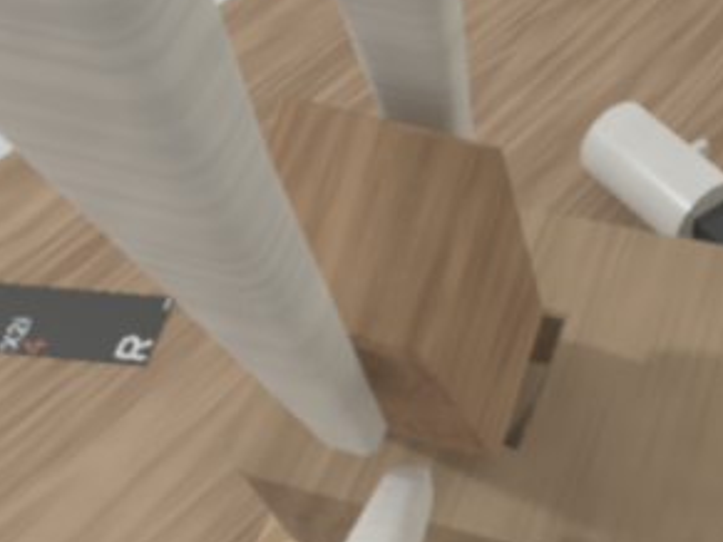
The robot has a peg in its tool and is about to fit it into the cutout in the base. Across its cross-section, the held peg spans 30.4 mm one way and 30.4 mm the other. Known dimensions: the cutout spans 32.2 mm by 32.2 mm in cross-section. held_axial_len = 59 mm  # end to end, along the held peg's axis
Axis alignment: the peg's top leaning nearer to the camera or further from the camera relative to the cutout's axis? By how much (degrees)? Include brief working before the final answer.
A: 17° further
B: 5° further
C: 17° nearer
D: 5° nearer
Leading end at (445, 366)
50 mm back along its center line: (371, 254)
If it were straight, that would be at (382, 157)
The difference has a component of 76.7 px nearer to the camera
At about 5.1 px/mm, that's 76.7 / 5.1 = 15.0 mm
Its top leans asin(15.0 / 50) = 17° that way, so its leading end points further from the camera
Final answer: C

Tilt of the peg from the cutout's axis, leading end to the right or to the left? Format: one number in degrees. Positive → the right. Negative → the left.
6

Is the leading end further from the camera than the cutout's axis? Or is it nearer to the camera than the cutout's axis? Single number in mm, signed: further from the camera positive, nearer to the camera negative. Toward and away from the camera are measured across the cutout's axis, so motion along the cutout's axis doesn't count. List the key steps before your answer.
Leading end at (445, 366), cutout at (464, 361)
Gap along the axis ≈ 5.6 mm
Pushed straight in, it lands at (451, 383)
Its miss has a component of 17.8 px nearer to the camera
Scale that way ≈ 4.06 px/mm
Offset = 17.8 / 4.06 = 4.4 mm
Final answer: -4.4

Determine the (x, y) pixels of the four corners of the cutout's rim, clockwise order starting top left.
(420, 285), (565, 316), (514, 445), (359, 408)

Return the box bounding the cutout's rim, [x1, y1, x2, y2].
[359, 285, 565, 445]

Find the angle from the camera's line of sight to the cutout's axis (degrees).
38°
